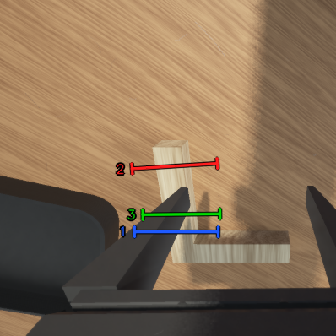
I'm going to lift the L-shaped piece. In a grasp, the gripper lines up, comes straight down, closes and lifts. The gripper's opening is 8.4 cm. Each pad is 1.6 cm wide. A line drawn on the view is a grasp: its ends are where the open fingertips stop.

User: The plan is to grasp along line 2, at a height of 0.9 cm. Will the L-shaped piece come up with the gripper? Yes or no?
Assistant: Yes
